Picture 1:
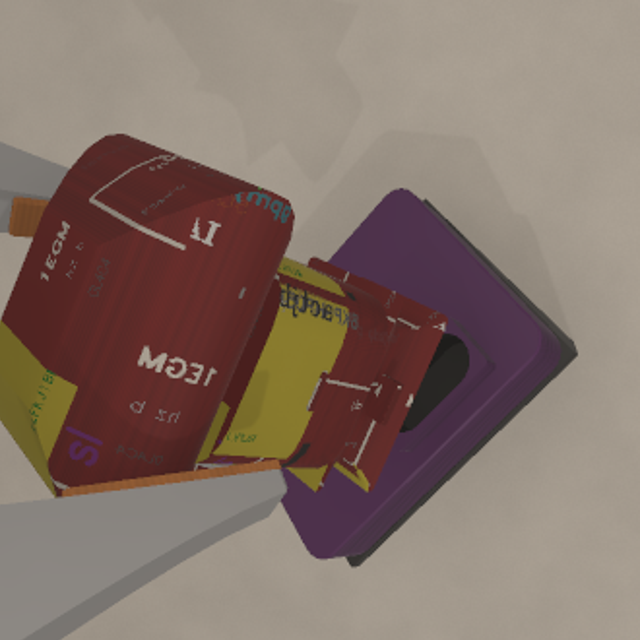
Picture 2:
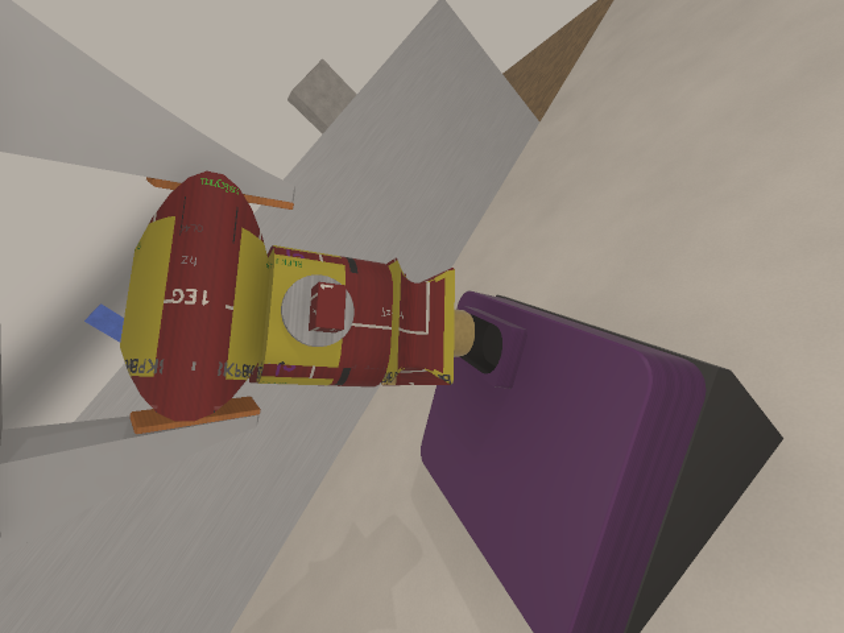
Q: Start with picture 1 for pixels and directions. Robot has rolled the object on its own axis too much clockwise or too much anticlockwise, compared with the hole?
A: anticlockwise
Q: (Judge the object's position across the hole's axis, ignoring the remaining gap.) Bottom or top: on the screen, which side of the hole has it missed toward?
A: bottom
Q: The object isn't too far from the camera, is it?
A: Yes, it is.
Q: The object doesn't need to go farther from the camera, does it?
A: No, it doesn't.
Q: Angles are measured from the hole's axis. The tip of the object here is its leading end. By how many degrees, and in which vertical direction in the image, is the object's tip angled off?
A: 2.0° up
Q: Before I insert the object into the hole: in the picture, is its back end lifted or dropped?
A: Dropped
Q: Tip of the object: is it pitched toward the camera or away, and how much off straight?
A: Toward, 5.3°
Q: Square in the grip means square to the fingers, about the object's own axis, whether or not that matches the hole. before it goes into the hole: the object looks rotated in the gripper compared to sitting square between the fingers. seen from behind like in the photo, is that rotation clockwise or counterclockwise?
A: counterclockwise
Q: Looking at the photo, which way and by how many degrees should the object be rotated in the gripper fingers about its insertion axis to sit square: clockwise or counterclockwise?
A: clockwise, 28.5°
